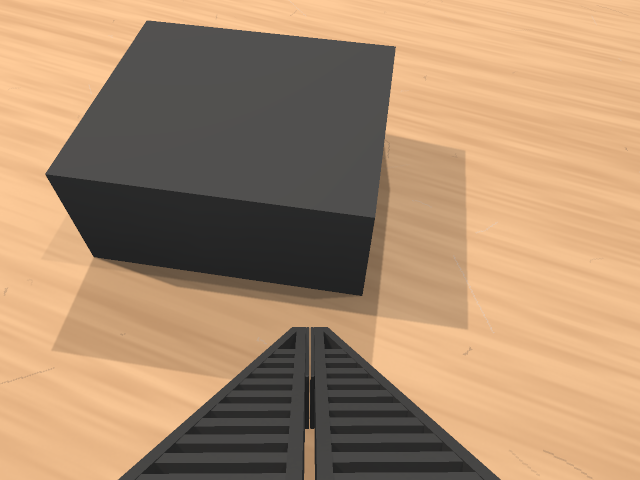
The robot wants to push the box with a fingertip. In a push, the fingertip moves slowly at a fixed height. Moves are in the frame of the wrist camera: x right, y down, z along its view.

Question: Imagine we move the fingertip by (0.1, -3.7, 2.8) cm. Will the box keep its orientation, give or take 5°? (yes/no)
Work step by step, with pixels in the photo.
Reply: The push goes from (309, 349) to (313, 207).
In the photo, it goes mostly up.
The center of mass is at (247, 149). Projected to the push's height, it's at (249, 159).
The push's line passes right of the center of mass.
Pushing up, right of the center of mass, turns it counterclockwise.
Answer: no

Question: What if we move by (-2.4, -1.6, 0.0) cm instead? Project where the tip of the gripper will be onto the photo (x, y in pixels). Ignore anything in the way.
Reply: (212, 283)

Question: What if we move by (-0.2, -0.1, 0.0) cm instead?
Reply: (302, 345)
